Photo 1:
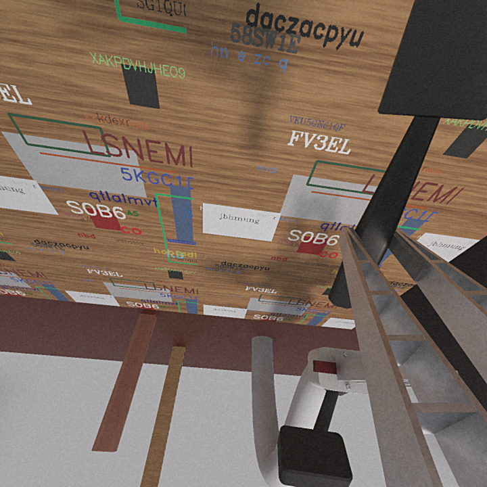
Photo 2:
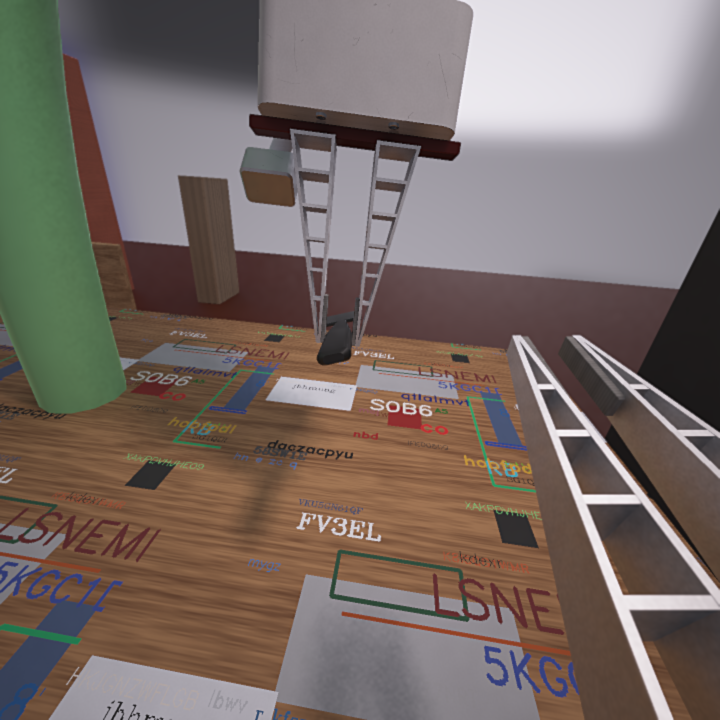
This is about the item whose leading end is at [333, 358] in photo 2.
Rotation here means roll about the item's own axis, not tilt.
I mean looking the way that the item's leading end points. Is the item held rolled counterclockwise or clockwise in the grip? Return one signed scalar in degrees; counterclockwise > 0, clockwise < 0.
-18
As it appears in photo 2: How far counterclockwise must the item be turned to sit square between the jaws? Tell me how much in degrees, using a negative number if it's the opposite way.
-18
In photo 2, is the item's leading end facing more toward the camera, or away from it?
toward
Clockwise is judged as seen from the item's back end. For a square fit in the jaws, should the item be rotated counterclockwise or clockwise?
counterclockwise
